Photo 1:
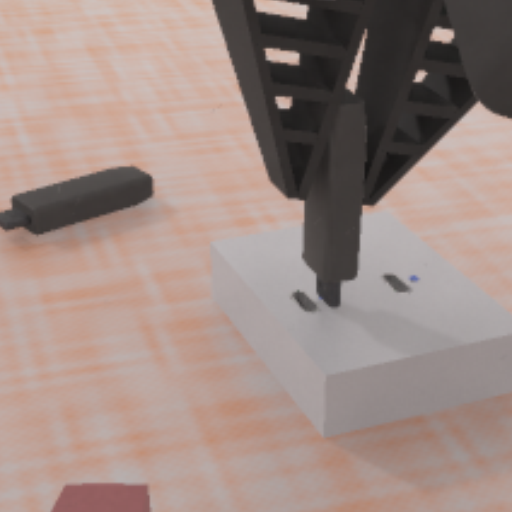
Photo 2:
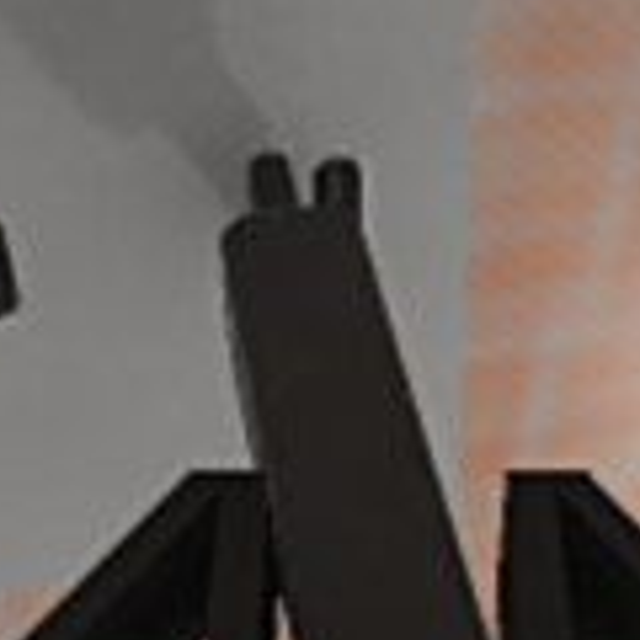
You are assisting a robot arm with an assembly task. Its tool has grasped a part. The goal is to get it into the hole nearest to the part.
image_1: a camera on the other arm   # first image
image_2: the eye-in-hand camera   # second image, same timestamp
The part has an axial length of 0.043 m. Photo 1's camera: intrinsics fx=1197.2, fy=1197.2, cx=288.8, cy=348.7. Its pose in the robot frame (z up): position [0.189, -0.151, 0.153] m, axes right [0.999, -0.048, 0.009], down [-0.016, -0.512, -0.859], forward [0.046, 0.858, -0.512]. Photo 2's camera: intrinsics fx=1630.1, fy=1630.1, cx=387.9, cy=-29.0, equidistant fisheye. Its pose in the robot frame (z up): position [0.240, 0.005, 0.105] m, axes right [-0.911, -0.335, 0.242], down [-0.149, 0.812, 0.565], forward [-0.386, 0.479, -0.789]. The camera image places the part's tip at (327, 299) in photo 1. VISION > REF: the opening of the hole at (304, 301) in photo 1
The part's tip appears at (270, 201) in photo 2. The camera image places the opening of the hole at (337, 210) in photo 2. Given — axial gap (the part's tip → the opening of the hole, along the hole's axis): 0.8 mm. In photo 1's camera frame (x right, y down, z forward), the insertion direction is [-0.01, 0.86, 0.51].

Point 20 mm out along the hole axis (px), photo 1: (306, 211)
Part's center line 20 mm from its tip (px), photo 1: (332, 209)
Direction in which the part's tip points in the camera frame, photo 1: [-0.03, 0.86, 0.50]
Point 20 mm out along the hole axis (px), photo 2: (423, 469)
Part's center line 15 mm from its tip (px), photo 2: (319, 395)
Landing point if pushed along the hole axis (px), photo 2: (267, 192)
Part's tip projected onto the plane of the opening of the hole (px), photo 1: (327, 303)

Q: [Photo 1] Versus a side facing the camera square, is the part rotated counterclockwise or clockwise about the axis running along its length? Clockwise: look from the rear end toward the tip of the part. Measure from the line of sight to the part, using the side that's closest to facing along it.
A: Counterclockwise

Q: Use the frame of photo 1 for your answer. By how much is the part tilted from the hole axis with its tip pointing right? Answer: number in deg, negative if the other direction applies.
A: -1

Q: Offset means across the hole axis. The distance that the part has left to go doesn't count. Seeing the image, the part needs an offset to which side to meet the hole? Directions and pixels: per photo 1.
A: The left

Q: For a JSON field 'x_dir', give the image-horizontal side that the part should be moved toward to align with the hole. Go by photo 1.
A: left

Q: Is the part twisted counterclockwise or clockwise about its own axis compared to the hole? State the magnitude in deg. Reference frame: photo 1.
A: 1 deg clockwise

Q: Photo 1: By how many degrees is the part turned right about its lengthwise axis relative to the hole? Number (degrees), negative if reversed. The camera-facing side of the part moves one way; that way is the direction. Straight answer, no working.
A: -1
